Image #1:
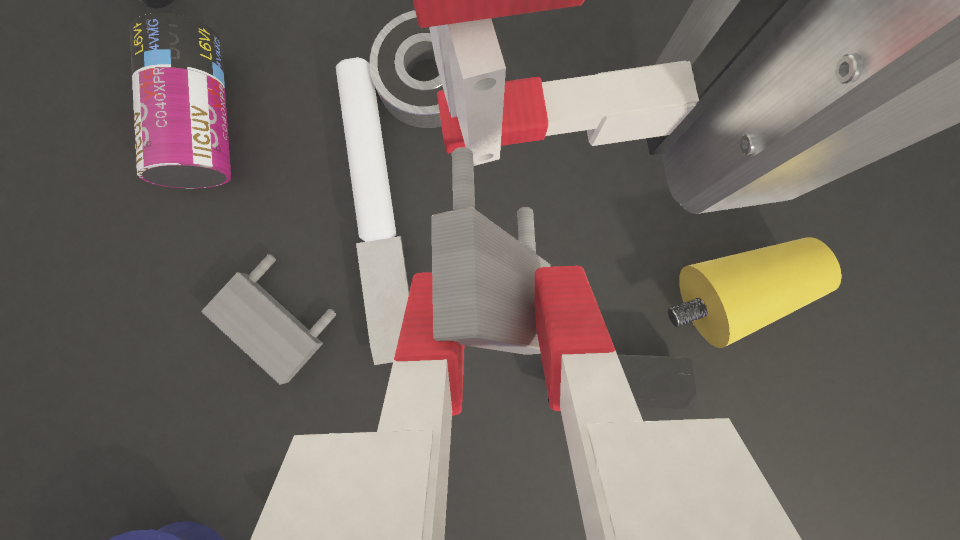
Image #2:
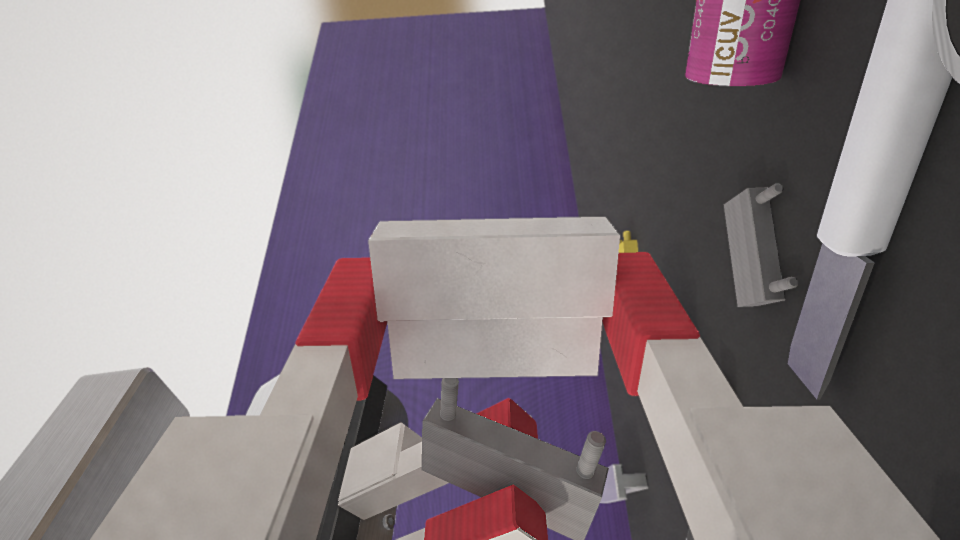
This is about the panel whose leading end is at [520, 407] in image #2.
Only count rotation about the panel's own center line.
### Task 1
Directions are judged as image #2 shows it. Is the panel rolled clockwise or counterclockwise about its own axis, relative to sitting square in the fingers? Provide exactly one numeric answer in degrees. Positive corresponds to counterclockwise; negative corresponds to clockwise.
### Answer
-23

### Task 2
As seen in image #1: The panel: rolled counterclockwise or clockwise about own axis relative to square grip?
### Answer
Counterclockwise

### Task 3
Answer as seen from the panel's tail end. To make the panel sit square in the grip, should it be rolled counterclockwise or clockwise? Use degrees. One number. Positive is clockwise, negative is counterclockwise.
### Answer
23

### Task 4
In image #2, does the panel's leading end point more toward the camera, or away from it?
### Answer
Toward

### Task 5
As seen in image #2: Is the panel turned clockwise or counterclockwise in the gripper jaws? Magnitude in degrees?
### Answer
Clockwise, 23°
